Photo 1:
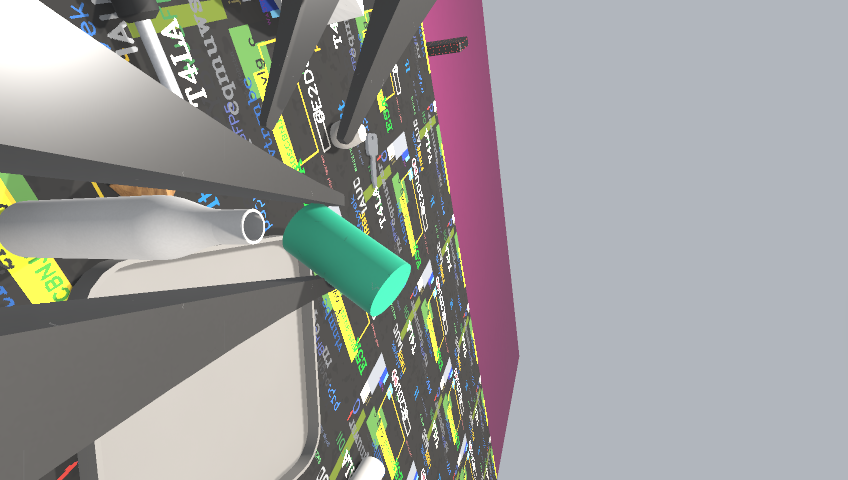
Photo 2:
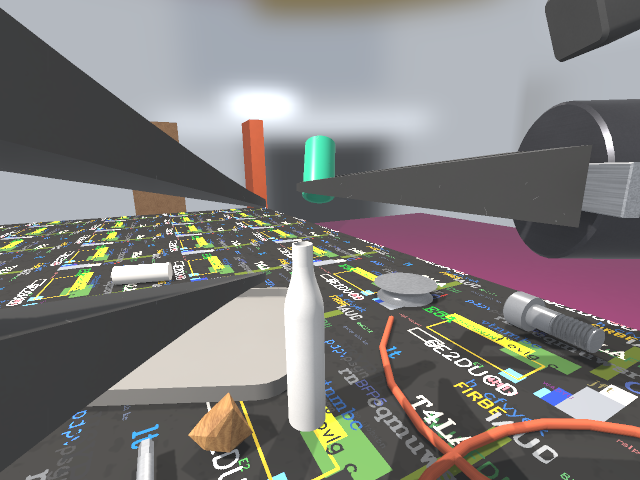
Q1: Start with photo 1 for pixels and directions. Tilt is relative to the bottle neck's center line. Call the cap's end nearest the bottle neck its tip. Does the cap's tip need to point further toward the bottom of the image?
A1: Yes
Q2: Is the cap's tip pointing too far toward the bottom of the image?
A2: No
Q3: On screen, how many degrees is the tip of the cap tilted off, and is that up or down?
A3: 32°, up
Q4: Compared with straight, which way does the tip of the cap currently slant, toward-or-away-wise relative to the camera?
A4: Away from the camera
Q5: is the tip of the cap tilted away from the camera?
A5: yes
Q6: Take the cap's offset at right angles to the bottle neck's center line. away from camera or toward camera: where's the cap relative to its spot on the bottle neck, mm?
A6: toward camera, 8.7 mm
